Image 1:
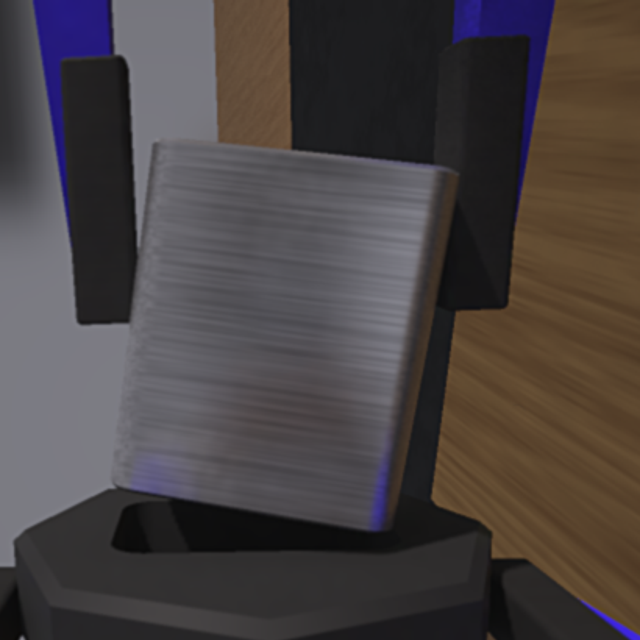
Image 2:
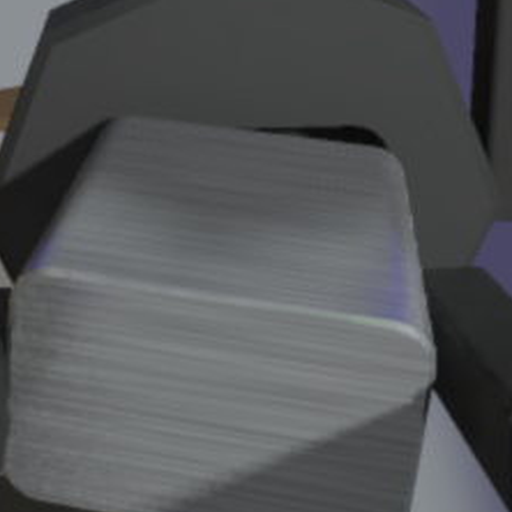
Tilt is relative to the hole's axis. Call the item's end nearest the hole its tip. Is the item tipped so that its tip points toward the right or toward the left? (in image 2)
Its tip points toward the right.
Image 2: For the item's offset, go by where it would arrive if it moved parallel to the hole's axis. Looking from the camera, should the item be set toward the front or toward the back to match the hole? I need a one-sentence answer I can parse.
It should be set toward the back.
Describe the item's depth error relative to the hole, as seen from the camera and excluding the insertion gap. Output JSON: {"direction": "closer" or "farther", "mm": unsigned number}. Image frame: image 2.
{"direction": "closer", "mm": 3.1}
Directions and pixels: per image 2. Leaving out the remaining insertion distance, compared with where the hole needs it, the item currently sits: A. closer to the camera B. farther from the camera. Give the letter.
A
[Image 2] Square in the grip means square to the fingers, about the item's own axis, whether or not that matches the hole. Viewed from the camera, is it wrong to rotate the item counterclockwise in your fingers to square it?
No
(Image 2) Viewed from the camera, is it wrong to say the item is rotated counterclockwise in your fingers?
Yes
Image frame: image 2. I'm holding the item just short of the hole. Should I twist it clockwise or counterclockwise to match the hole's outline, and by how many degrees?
Counterclockwise, 6.3 degrees.
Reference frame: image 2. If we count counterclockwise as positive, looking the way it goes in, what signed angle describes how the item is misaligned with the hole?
-6.3°
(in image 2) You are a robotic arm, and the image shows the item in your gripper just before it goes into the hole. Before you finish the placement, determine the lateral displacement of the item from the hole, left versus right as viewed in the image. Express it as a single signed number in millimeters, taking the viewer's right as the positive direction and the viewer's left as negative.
+0.8 mm
